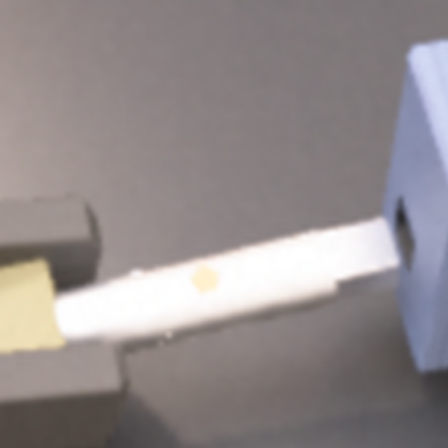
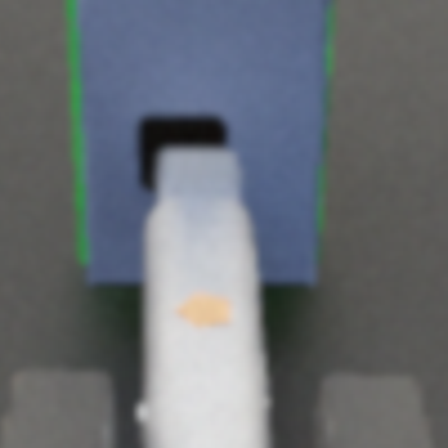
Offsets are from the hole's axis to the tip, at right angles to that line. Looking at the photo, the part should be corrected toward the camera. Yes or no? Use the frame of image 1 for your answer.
Yes
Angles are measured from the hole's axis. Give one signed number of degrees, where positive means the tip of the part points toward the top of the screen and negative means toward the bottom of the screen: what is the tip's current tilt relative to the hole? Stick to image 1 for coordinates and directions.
2
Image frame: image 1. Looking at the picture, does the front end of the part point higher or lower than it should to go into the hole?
higher
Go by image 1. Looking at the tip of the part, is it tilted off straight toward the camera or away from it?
Toward
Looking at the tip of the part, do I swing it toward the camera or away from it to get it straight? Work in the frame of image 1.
Away
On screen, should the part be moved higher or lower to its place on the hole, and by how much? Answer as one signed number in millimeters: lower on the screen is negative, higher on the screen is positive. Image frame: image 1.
+2.2 mm
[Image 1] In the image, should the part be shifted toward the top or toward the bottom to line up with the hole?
Toward the top
